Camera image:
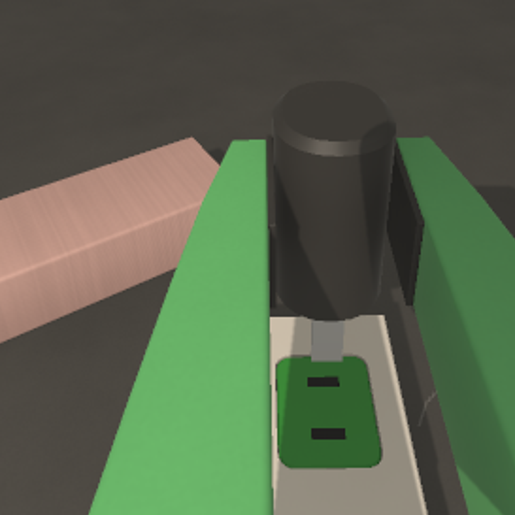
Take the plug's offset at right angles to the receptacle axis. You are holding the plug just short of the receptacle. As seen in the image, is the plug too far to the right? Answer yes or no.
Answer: No
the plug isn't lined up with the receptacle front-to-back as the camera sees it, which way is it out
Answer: back, away from the camera
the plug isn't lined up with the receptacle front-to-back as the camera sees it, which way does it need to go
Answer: forward, toward the camera
